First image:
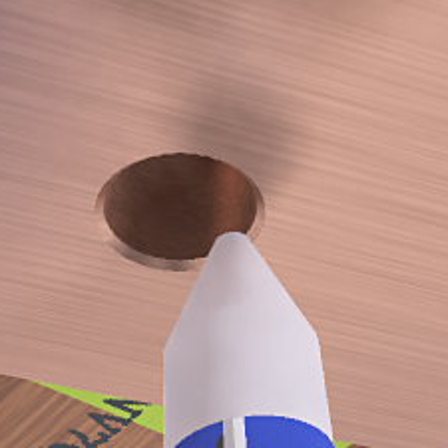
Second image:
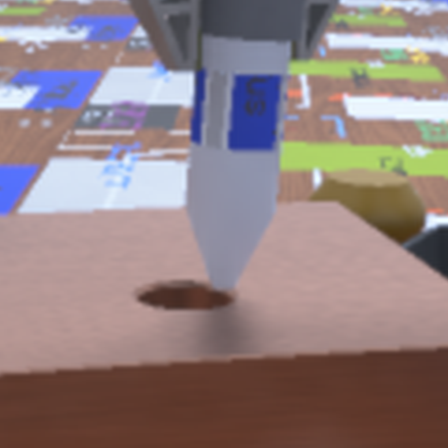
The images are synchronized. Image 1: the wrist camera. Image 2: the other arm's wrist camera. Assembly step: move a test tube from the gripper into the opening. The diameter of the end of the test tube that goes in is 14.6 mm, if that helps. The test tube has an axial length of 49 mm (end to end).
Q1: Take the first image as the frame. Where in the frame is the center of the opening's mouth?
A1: [180, 214]
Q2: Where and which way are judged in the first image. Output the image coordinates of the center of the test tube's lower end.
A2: [232, 243]
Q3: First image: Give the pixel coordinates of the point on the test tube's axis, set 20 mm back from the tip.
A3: [247, 420]
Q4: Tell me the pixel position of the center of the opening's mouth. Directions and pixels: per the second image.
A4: [185, 295]
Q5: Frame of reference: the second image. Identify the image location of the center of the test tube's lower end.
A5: [223, 287]
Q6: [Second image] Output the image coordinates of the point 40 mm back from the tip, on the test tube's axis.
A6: [244, 43]
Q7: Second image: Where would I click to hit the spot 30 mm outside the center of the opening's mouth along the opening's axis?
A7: [189, 113]
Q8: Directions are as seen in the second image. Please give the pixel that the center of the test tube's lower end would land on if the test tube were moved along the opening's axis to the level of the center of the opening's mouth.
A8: [222, 294]
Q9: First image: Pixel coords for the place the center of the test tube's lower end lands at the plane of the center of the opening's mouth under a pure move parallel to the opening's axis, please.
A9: [231, 234]
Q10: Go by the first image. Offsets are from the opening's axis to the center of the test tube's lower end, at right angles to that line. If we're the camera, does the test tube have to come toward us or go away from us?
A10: toward us
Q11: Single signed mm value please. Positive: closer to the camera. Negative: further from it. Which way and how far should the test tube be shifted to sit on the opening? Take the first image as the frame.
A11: 2.9
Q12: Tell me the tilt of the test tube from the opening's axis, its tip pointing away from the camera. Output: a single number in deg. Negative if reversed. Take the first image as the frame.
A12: -1
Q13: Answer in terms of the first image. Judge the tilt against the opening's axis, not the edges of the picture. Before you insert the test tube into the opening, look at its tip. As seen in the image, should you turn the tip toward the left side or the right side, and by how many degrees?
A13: The right side, 3 degrees
